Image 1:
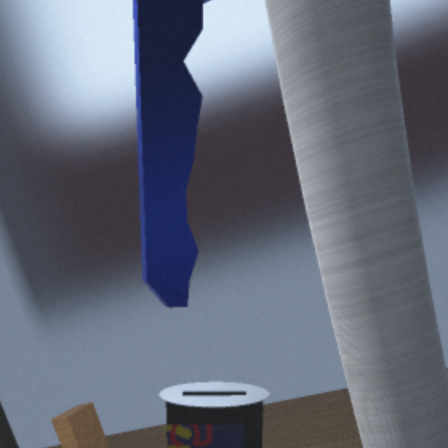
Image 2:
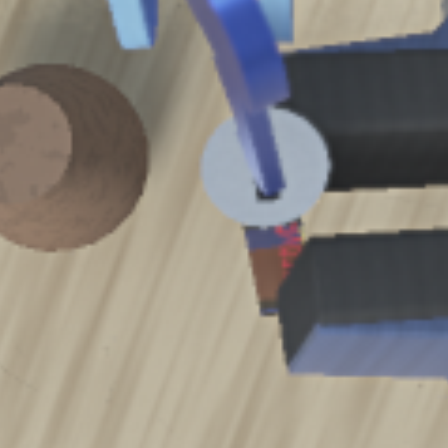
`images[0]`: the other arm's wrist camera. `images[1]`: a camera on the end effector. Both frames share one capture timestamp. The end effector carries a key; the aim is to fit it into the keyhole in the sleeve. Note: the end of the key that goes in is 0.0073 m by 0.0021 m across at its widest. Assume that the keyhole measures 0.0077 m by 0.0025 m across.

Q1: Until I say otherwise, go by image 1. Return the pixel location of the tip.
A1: (176, 306)

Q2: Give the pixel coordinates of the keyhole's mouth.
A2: (214, 393)

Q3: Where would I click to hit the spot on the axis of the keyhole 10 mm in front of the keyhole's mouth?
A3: (213, 310)

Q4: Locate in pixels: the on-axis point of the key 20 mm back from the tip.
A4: (171, 123)

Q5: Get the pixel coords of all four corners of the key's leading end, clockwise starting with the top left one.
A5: (164, 306), (182, 306), (187, 307), (169, 307)

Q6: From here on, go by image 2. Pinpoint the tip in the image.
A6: (262, 171)

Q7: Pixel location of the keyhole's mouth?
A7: (264, 166)

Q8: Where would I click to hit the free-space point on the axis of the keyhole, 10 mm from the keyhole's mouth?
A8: (259, 131)

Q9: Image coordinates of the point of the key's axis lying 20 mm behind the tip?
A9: (242, 94)

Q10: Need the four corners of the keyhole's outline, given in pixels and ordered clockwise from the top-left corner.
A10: (248, 134), (272, 131), (281, 199), (257, 202)

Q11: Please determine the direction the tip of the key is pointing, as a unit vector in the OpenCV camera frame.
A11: [0.07, 0.17, 0.98]

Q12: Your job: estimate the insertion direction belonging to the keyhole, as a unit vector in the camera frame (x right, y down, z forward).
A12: [0.04, 0.18, 0.98]

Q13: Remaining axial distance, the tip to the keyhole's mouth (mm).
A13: 10 mm

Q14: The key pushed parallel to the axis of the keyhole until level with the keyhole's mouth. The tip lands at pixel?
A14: (268, 206)

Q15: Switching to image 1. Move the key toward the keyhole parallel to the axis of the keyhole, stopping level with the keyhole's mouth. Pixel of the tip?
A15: (178, 393)

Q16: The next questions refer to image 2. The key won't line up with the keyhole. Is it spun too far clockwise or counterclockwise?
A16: It's spun 19° too far counterclockwise.

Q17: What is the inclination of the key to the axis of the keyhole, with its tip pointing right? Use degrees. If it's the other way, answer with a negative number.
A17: 2

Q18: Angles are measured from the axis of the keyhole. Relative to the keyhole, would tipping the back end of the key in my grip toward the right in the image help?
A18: Yes

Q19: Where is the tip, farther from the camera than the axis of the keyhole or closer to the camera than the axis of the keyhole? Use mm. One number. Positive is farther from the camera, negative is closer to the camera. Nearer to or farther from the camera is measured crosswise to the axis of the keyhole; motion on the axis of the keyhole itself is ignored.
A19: -4

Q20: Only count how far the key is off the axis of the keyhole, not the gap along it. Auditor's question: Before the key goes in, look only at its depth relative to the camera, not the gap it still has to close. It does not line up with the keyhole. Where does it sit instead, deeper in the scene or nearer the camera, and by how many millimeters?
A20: Nearer the camera, 4 mm
